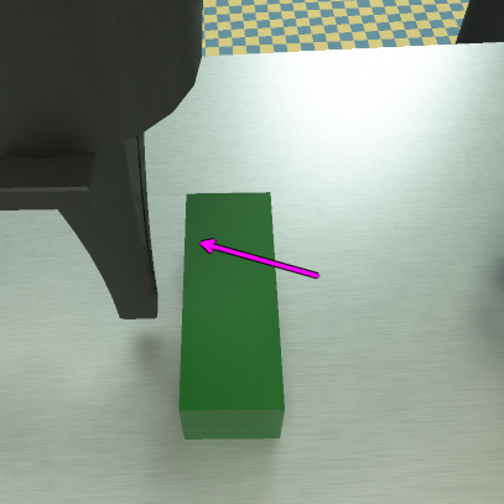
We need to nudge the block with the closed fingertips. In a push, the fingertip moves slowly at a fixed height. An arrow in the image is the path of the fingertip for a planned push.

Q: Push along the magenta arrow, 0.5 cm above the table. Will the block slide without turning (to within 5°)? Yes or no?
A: No
